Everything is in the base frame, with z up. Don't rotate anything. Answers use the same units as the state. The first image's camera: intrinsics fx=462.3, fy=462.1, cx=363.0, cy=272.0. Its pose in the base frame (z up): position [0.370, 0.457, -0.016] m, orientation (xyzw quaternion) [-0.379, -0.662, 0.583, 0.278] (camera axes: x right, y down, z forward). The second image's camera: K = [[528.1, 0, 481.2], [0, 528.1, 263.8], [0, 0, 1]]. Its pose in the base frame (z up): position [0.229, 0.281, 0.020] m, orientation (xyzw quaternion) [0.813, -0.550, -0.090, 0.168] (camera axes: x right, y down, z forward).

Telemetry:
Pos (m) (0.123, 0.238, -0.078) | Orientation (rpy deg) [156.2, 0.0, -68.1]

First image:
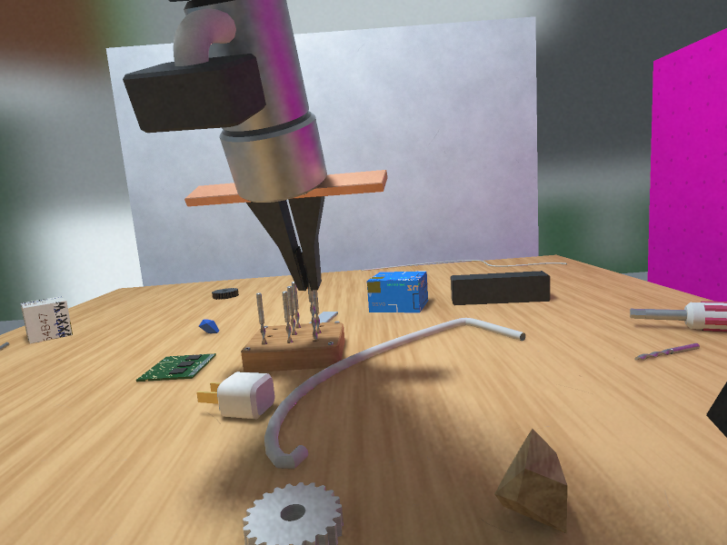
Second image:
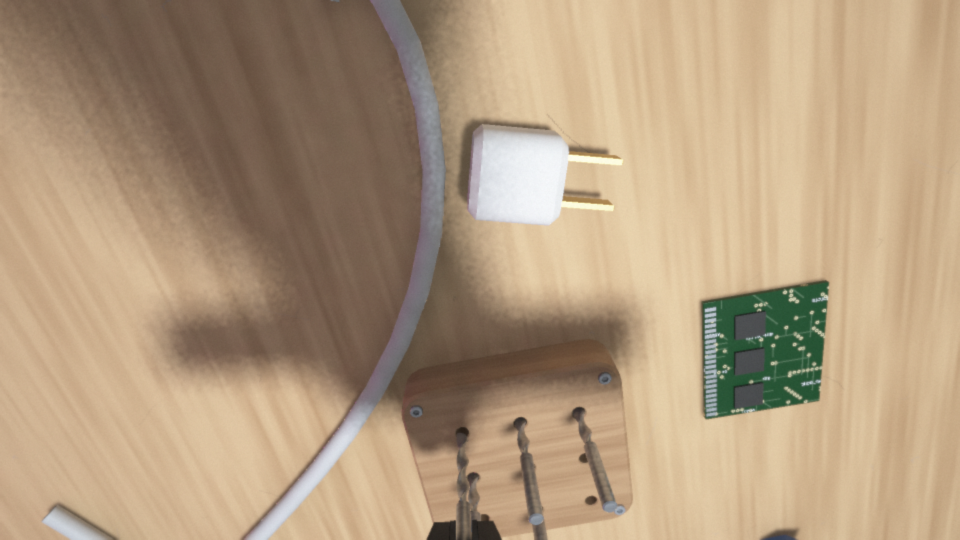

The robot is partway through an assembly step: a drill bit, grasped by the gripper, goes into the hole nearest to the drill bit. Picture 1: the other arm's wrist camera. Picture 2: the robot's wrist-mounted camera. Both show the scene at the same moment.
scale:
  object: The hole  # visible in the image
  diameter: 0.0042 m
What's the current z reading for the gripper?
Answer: -0.078 m
